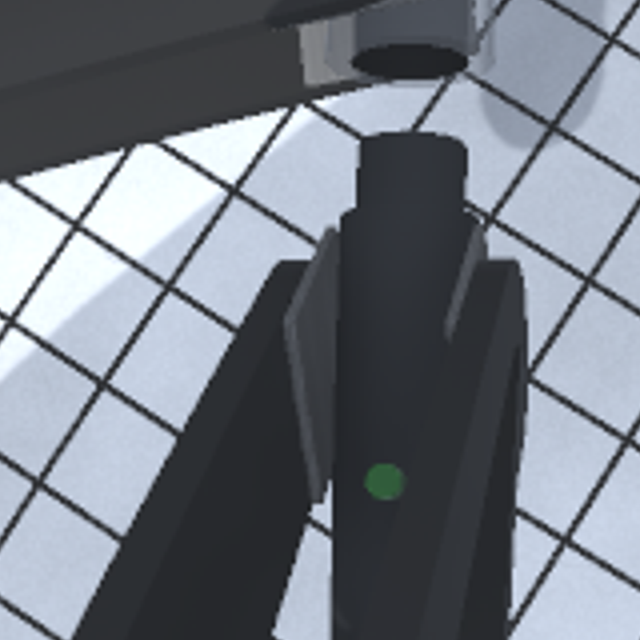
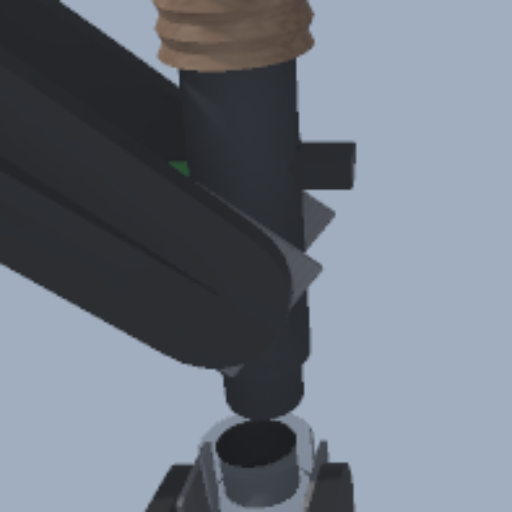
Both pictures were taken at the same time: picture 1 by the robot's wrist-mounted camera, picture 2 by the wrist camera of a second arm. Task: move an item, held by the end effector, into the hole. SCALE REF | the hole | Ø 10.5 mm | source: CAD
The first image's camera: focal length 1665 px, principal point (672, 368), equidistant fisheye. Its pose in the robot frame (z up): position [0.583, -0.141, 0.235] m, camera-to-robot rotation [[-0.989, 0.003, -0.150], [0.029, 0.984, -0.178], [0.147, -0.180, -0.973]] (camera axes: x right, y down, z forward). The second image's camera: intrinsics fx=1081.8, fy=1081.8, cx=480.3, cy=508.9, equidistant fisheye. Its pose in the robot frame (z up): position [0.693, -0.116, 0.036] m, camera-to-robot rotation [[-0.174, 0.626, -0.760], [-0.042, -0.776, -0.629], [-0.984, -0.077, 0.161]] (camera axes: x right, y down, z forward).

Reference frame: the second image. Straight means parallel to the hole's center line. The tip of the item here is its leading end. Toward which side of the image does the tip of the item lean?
Left
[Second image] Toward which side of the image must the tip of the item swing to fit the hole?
Right
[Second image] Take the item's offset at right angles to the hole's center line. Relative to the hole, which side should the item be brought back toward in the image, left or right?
Left
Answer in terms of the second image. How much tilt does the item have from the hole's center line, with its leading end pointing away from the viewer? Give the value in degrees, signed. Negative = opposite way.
2
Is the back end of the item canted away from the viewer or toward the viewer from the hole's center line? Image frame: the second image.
Toward
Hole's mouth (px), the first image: (410, 62)
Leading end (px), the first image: (413, 143)
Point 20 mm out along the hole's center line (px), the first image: (407, 274)
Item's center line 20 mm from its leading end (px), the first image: (405, 357)
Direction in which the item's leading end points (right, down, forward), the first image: [0.01, -1.00, 0.10]
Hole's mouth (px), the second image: (255, 442)
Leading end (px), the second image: (265, 397)
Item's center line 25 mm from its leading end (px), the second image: (248, 224)
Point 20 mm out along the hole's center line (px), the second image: (236, 311)
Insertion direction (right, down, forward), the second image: [0.00, 0.77, 0.64]
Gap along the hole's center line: 7.2 mm
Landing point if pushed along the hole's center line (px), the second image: (271, 442)
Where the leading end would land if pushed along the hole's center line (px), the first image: (414, 69)
